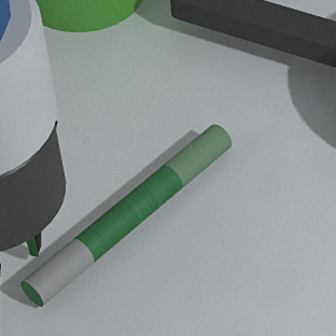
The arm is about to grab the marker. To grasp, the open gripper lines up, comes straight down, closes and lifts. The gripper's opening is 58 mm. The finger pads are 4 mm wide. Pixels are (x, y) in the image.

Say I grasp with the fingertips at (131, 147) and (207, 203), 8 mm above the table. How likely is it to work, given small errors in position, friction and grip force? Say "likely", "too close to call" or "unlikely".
too close to call
